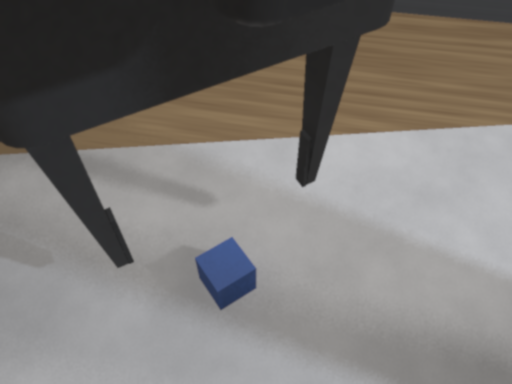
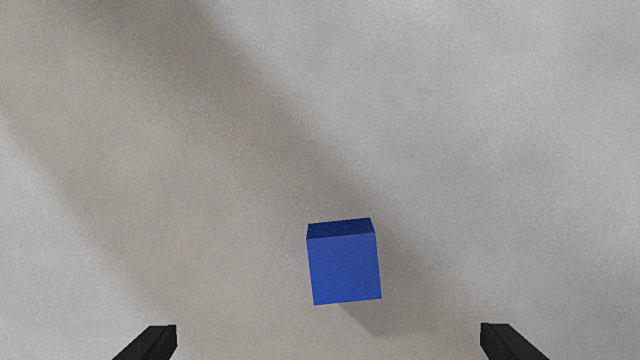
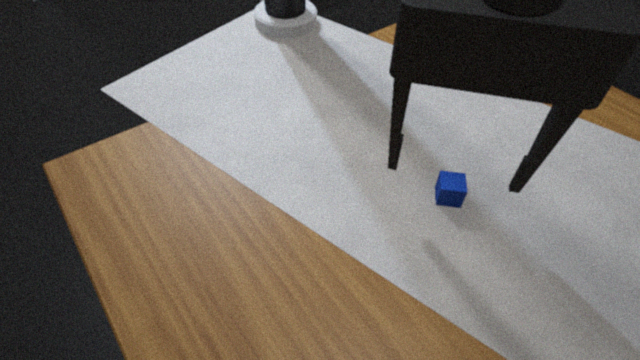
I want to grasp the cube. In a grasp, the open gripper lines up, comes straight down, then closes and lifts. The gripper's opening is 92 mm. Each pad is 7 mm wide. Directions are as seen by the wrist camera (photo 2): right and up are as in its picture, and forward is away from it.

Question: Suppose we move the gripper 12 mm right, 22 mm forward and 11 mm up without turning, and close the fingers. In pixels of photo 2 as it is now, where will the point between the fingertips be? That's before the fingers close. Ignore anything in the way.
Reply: [361, 283]

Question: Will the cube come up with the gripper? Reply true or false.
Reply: true

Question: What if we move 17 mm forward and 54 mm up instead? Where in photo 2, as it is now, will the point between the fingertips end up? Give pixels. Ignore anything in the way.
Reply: [327, 159]

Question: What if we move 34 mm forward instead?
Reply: [326, 308]
